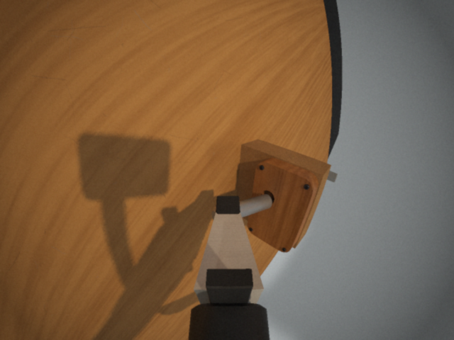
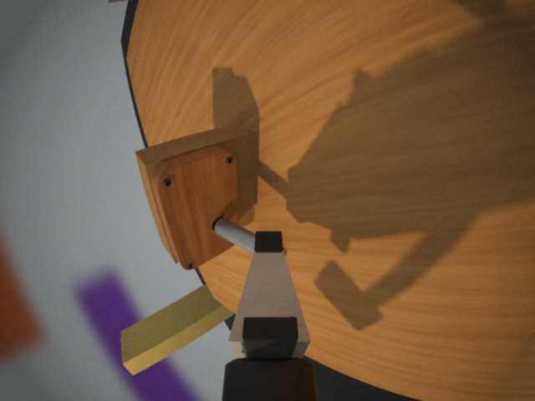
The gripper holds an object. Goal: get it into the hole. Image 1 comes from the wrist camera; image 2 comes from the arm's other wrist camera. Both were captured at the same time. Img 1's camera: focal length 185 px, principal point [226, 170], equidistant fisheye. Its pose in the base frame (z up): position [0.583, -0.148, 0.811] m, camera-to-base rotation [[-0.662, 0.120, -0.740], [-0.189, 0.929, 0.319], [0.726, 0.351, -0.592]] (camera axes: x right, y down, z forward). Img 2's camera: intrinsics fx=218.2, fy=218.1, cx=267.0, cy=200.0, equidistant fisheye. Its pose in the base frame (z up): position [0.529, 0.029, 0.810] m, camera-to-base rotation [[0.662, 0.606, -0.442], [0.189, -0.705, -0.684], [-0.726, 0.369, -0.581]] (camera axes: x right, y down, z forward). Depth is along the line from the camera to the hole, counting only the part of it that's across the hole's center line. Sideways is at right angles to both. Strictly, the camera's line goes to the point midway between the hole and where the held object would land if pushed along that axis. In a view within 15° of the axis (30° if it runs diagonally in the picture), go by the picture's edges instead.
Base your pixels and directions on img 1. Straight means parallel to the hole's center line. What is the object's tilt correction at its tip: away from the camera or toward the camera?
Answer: The tip needs 7° away from the camera.
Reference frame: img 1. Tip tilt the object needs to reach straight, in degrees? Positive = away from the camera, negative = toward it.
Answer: +7°
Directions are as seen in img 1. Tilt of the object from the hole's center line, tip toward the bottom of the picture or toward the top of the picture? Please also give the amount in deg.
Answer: Down, 16°
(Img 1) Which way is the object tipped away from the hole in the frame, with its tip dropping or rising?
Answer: dropping
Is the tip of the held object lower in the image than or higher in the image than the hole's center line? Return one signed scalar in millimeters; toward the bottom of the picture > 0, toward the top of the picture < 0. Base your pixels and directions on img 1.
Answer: 2.4
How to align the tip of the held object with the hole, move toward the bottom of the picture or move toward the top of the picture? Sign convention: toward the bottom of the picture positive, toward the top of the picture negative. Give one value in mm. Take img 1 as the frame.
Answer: -2.4
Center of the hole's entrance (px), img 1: [267, 197]
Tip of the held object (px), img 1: [268, 200]
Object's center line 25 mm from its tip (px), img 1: [243, 208]
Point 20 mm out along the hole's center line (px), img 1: [253, 208]
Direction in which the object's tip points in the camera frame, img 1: [0.86, -0.14, 0.48]
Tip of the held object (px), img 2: [218, 224]
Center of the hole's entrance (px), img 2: [219, 224]
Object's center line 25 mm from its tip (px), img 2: [250, 241]
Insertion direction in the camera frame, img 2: [-0.69, -0.45, 0.57]
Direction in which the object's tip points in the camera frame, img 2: [-0.86, -0.37, 0.35]
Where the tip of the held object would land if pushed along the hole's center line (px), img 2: [217, 223]
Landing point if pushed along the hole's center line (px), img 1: [269, 199]
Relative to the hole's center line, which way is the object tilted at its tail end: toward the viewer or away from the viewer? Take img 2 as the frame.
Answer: Away
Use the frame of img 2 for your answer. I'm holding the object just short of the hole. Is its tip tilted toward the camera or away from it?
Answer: Toward the camera.
